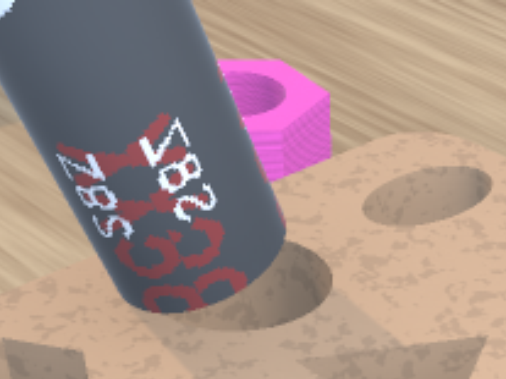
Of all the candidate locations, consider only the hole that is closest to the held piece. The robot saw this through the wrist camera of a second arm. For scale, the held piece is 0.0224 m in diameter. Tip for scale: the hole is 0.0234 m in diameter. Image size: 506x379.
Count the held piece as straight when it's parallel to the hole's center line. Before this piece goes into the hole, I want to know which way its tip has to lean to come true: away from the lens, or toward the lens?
Toward the lens

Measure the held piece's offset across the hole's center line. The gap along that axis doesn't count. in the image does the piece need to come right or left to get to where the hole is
right

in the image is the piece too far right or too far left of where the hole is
too far left

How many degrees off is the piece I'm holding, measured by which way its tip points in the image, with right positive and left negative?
18°

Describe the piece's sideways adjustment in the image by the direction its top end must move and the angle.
Right, 18°

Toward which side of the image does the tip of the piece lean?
Right
